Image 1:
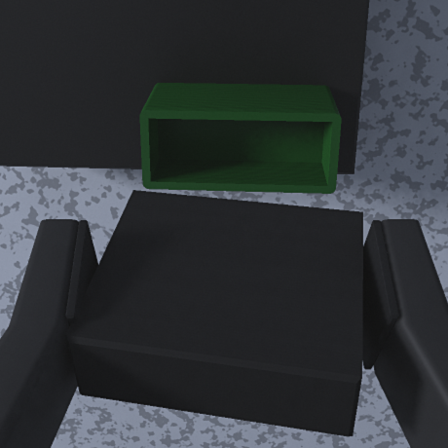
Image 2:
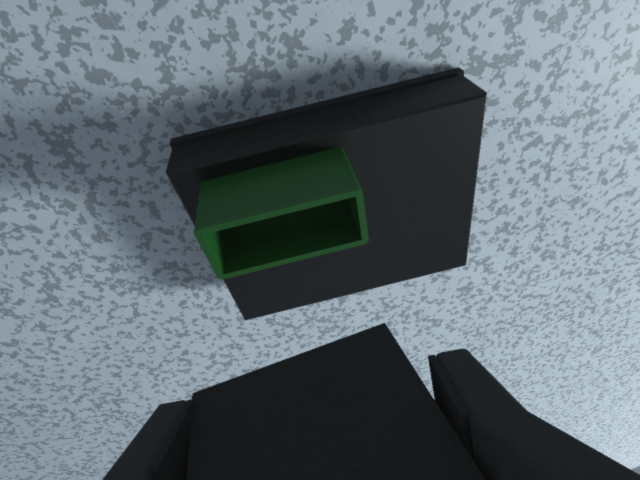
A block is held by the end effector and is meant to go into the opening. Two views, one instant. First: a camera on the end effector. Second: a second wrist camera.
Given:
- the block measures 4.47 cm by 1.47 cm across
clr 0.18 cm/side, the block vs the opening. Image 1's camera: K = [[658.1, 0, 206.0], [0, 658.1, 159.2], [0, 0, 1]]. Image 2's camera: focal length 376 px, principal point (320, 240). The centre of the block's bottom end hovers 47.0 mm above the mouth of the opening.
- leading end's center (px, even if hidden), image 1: (245, 226)
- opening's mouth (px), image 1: (238, 152)
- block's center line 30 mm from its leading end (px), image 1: (218, 346)
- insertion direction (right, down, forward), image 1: [0.07, -0.37, 0.93]
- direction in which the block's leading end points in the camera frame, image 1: [0.19, -0.57, 0.80]
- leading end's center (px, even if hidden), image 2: (299, 376)
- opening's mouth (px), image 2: (286, 237)
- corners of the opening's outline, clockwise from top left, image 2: (202, 234), (355, 196), (362, 239), (223, 274)
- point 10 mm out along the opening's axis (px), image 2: (289, 258)
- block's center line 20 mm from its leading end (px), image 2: (320, 456)
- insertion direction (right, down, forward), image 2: [-0.16, -0.65, 0.74]
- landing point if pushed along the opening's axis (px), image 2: (281, 244)
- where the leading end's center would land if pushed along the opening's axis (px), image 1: (247, 144)
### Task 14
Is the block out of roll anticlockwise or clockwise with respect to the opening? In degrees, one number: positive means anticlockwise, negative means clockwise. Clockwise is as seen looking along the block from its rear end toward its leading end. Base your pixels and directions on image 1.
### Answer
+0.1
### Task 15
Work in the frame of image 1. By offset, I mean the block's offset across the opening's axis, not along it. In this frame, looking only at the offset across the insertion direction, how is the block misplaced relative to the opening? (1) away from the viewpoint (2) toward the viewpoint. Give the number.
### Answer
2
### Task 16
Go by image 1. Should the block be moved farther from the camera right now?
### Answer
Yes
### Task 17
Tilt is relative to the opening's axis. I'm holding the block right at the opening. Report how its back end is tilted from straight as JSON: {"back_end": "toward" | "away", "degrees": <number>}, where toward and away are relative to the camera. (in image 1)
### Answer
{"back_end": "away", "degrees": 13.8}
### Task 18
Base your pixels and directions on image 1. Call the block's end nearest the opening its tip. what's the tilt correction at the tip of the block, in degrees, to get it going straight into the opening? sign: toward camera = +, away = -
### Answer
-13.8°
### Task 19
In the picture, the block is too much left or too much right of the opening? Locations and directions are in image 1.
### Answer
Too much right
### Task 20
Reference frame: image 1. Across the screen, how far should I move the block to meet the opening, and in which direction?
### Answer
2.2 mm to the left
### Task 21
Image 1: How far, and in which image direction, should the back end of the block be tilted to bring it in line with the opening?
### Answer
7.2° to the right
